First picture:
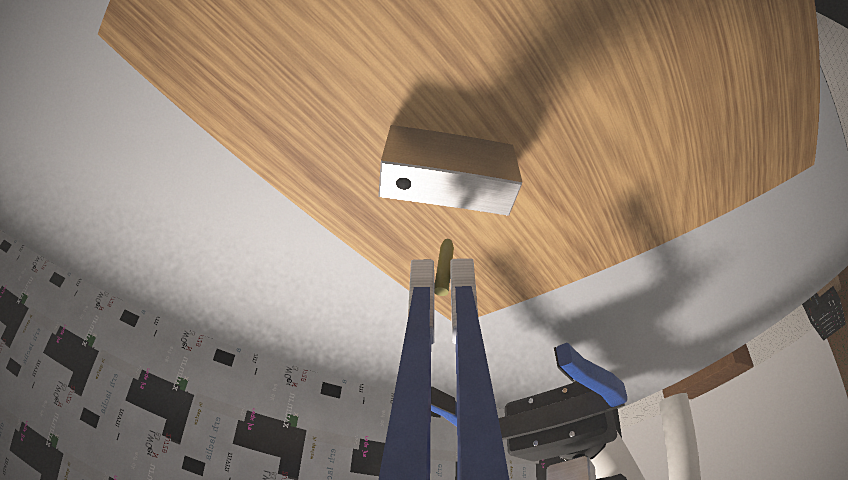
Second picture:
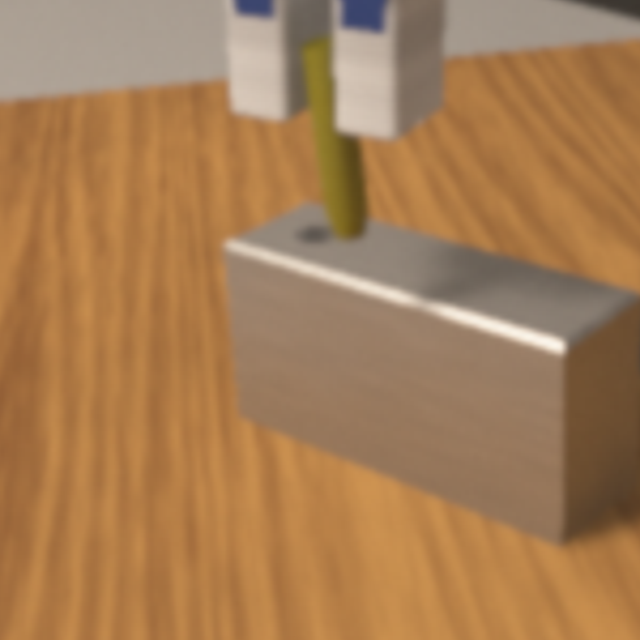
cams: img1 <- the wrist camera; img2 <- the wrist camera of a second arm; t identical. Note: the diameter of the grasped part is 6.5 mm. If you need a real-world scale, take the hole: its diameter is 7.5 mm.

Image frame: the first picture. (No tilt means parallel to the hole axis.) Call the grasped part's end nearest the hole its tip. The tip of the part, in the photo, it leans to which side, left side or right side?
right
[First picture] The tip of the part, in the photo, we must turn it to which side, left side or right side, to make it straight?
left
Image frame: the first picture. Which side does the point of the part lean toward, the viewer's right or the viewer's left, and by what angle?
The viewer's right, 5°
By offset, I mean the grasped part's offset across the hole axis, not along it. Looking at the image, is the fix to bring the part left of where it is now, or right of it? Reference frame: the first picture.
The fix is to bring it left.
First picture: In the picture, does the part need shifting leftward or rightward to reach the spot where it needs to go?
It needs shifting leftward.
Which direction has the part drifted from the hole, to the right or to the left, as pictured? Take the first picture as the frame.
It has drifted to the right.
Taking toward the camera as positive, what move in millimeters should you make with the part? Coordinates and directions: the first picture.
22.4 mm
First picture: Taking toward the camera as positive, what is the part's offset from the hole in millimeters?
-22.4 mm
